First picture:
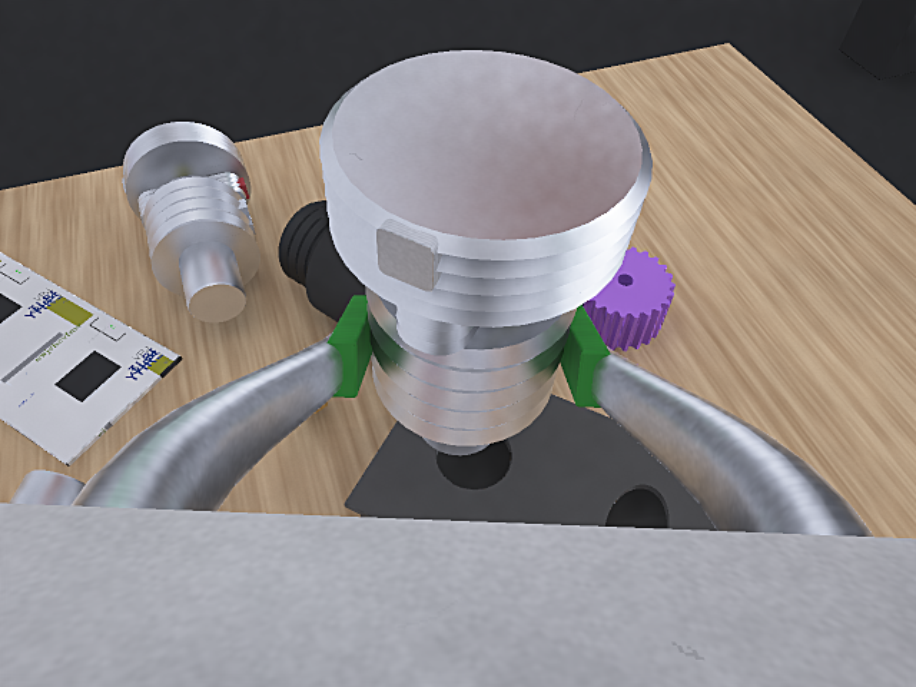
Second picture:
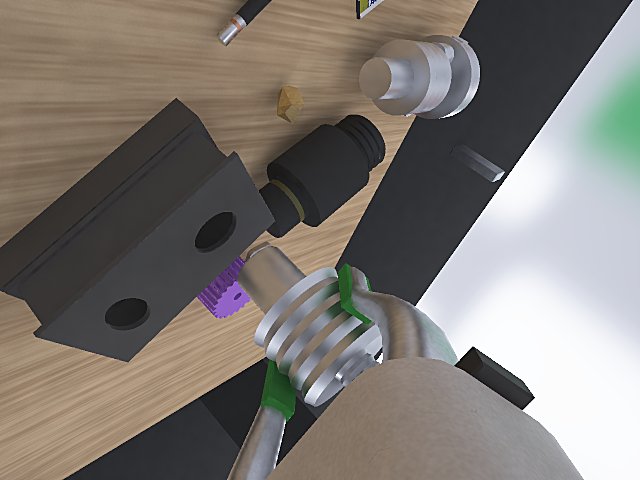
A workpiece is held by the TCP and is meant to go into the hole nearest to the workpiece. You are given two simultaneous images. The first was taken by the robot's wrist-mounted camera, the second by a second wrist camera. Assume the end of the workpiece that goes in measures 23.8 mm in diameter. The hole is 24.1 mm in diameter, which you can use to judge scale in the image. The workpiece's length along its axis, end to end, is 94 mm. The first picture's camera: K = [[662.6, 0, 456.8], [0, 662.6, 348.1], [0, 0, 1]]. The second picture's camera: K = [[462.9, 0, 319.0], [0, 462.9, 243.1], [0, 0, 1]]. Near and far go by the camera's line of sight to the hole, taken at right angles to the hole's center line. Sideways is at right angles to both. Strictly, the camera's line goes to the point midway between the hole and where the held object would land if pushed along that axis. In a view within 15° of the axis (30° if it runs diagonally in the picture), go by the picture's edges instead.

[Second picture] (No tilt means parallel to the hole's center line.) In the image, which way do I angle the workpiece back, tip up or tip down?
Tip down

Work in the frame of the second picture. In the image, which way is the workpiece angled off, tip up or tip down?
Tip up

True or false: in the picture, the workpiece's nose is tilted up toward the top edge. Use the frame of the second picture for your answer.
True

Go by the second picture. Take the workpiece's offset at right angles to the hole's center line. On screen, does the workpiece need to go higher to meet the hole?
No

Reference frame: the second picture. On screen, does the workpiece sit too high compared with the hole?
Yes

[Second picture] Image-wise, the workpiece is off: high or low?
High

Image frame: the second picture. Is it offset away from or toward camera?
Toward
